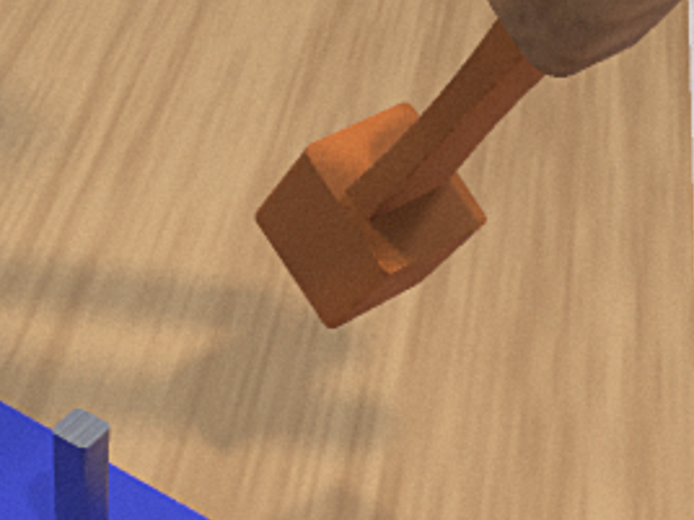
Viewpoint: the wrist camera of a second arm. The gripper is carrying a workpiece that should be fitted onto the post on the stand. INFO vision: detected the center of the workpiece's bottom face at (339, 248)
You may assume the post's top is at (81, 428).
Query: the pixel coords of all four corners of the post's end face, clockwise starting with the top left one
(49, 430), (77, 406), (112, 425), (84, 450)
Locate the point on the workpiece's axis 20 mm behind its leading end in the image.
(428, 152)
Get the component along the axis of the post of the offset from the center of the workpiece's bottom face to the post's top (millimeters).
19.8
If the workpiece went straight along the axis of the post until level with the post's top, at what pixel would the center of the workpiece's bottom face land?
(317, 375)
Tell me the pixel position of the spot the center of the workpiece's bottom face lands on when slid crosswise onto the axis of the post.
(80, 299)
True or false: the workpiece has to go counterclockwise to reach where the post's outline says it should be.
True.
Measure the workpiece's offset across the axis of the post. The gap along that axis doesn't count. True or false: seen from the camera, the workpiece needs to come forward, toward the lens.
True
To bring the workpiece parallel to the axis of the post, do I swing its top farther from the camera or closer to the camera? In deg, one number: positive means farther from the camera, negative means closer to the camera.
21
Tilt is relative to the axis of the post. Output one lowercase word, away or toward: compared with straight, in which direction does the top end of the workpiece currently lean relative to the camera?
toward
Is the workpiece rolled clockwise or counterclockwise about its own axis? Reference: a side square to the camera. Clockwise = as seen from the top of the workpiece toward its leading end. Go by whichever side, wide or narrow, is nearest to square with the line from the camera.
clockwise
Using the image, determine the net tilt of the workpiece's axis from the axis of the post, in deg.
28
